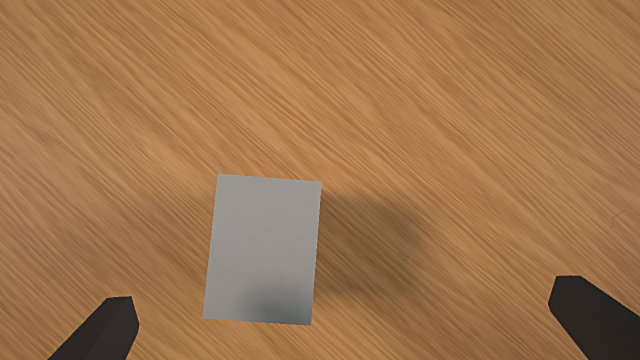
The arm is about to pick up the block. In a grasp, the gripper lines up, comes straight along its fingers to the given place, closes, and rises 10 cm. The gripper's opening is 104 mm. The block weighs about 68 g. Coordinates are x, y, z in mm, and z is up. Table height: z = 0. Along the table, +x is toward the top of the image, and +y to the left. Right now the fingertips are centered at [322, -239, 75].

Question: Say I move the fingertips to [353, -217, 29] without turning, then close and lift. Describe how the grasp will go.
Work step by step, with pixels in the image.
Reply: Open fingertips: [138, 194] and [412, 184]
Their height above the table: 29 mm
Way in: clear.
The fingers overlap it by 26 mm from their tips.
Width at the pads: 36 mm
Once gripped, the pads press on it head-on.
Weight: about 68 g
Center of mass: [270, 243]
The pads can hold that.
Answer: It's held firmly, and lifts cleanly.

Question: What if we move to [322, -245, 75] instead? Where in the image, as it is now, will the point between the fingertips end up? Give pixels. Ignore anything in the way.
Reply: [372, 299]

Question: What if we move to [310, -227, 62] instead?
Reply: [300, 332]

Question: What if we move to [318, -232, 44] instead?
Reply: [317, 289]
